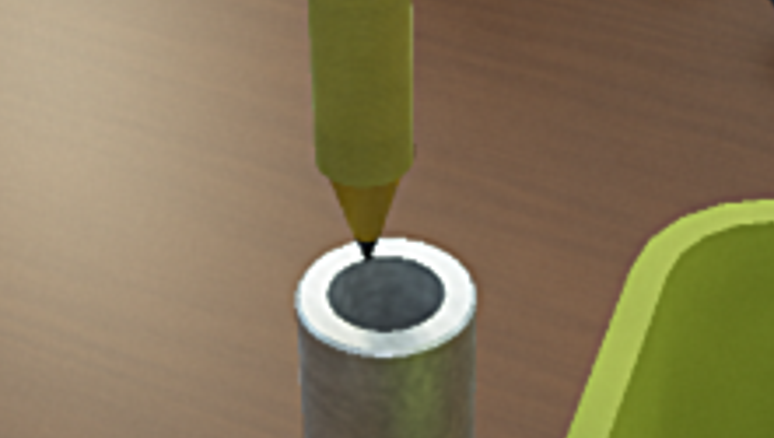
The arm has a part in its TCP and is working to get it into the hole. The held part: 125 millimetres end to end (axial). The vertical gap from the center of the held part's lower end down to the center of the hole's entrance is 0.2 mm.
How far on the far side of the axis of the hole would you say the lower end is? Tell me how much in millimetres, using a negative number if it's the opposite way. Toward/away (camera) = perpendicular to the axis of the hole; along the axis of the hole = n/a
4.6
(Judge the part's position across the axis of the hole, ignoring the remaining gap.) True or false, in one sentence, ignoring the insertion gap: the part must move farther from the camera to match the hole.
False, it must not move farther from the camera.
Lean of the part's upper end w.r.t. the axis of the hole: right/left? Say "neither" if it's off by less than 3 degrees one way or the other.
neither
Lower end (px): x=367, y=257
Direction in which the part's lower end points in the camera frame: [0.00, 0.78, 0.63]
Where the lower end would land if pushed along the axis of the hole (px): x=367, y=259
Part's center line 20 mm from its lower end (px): x=361, y=61
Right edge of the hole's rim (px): x=445, y=291
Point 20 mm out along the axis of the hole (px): x=381, y=95
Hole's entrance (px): x=386, y=292
